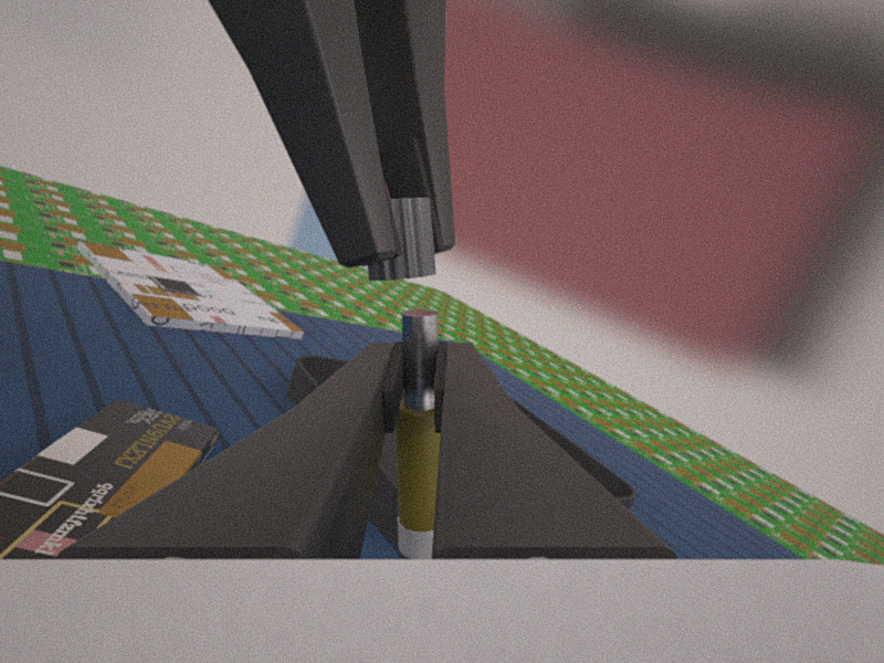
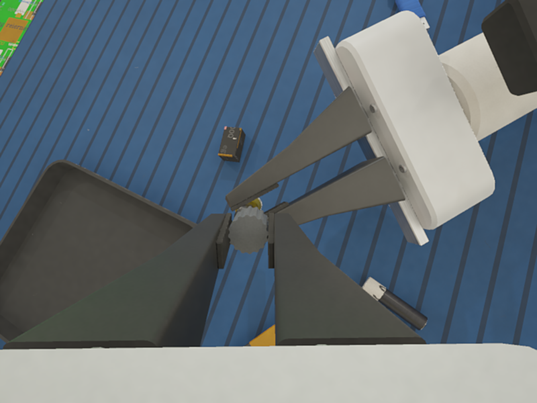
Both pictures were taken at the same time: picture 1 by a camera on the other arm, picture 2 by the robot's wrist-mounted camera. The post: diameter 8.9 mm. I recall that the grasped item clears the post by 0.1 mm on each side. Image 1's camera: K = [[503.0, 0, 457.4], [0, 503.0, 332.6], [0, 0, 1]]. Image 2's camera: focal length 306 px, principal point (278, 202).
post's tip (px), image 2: (243, 217)
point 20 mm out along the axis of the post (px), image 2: (239, 223)
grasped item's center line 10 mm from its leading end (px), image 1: (398, 234)
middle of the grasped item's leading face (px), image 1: (402, 277)
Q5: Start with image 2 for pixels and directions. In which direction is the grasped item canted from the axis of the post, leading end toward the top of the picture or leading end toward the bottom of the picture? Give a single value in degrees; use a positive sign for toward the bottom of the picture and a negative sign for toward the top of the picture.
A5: -5.5
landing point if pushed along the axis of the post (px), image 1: (403, 315)
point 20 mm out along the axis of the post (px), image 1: (418, 231)
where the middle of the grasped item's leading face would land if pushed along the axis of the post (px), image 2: (252, 220)
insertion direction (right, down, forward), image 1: [0.00, 0.97, 0.23]
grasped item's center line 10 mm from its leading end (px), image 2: (249, 229)
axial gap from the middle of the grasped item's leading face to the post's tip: 9 mm
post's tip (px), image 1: (419, 312)
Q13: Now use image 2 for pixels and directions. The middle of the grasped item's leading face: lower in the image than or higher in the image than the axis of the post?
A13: lower
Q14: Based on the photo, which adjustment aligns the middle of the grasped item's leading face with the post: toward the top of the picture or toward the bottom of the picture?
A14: up
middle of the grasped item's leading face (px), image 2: (251, 223)
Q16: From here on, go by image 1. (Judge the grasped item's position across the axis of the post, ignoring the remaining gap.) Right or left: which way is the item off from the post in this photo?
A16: It's off to the left.
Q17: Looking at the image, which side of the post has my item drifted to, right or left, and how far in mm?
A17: Left, 4 mm
